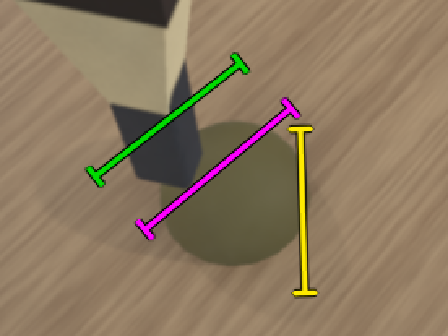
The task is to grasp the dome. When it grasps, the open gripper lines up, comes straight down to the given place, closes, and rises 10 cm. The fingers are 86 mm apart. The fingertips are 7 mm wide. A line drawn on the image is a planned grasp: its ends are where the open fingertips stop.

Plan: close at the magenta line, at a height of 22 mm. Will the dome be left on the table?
Yes.
